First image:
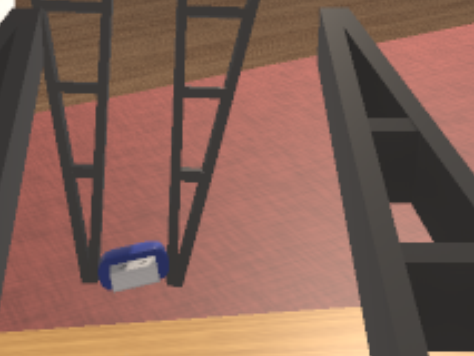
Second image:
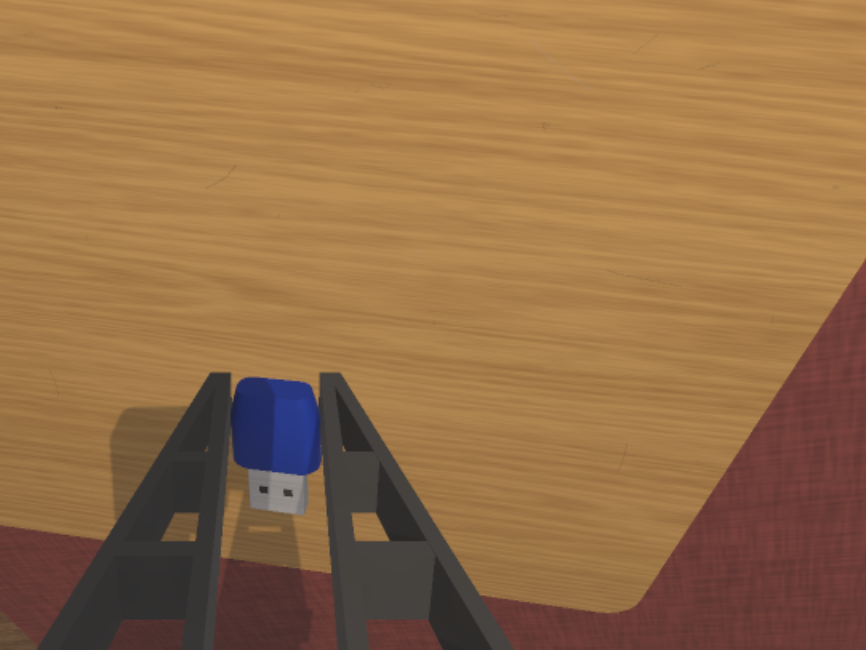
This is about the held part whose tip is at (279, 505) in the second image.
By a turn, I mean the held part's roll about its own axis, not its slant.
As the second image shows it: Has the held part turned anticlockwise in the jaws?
no
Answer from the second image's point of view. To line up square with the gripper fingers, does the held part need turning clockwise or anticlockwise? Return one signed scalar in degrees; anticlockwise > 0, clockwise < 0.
14
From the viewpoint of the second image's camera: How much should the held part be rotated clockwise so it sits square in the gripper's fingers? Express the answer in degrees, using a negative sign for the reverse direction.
-14
